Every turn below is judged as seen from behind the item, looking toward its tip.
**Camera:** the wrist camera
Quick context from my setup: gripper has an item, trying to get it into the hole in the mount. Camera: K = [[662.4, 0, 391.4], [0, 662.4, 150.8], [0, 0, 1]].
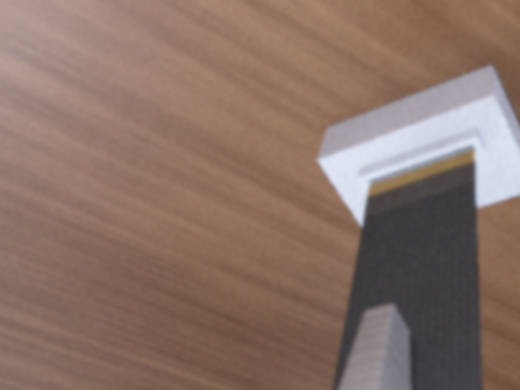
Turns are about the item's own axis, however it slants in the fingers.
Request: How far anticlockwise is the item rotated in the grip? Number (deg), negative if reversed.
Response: 4.3
